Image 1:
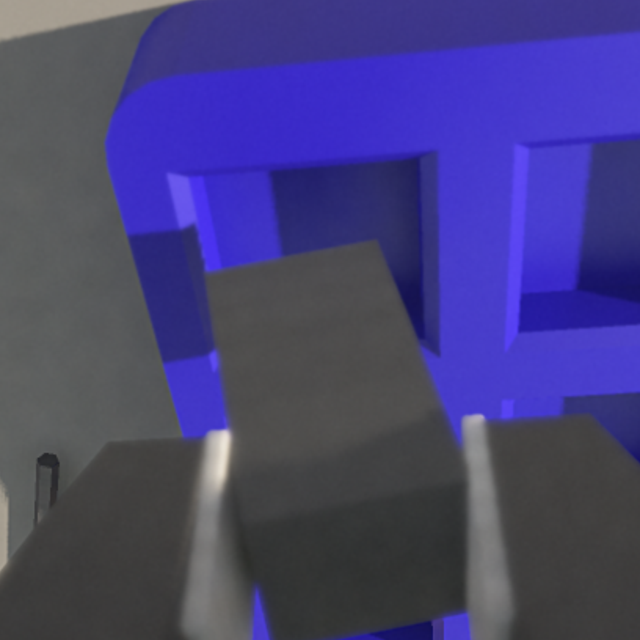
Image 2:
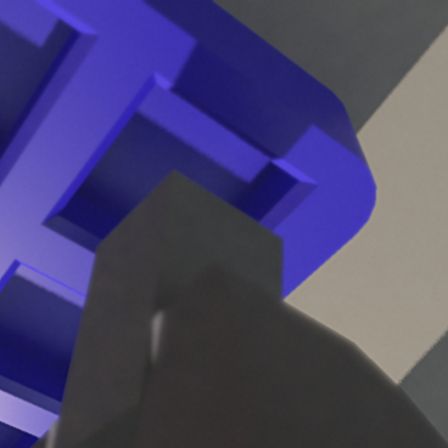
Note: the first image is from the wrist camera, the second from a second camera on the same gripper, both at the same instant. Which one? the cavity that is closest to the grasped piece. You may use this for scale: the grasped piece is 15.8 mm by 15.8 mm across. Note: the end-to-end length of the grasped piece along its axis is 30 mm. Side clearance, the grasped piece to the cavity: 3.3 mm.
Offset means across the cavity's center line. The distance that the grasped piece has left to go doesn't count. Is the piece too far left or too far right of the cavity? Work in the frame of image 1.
left

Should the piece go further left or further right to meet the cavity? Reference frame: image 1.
right

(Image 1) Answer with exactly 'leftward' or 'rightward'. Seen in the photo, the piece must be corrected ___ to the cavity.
rightward

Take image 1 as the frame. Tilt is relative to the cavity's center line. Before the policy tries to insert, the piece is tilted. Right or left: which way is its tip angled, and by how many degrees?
Left, 10.7 degrees

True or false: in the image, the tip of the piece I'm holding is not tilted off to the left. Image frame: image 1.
False

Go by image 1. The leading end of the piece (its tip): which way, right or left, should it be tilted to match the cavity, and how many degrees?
Right, 10.7°
